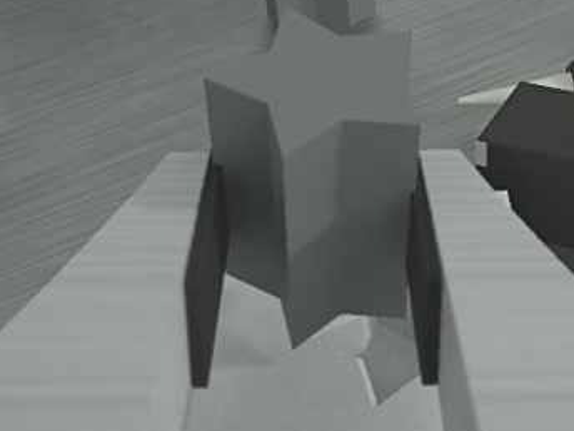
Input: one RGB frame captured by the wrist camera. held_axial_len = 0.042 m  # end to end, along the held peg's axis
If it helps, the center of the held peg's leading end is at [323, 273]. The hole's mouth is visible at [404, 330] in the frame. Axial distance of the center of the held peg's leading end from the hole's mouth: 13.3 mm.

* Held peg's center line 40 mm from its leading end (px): [321, 86]
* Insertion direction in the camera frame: [0.08, 0.79, 0.61]
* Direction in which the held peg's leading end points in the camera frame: [-0.01, 0.66, 0.76]
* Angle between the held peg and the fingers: 68°
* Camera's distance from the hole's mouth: 19.1 cm
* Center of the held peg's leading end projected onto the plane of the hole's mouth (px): [331, 333]
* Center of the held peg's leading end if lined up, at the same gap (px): [400, 269]
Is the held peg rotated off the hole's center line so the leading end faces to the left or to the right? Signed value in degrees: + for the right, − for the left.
-4
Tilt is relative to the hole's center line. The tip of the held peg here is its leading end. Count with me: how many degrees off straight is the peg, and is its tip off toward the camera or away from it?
11 degrees, away from the camera.
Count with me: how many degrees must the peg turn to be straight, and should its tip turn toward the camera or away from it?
11 degrees, toward the camera.
